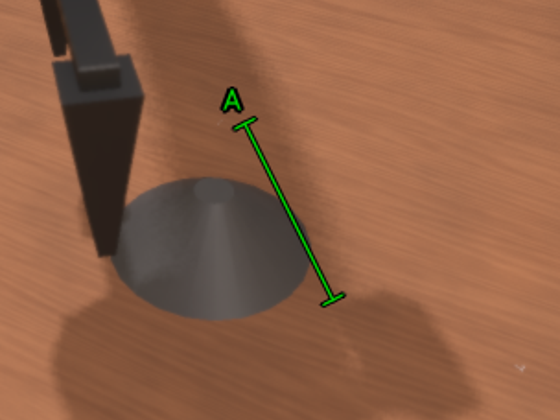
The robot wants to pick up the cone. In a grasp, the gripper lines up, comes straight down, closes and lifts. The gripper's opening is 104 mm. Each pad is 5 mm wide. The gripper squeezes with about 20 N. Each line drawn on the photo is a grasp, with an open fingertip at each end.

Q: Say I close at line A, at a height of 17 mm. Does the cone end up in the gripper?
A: No
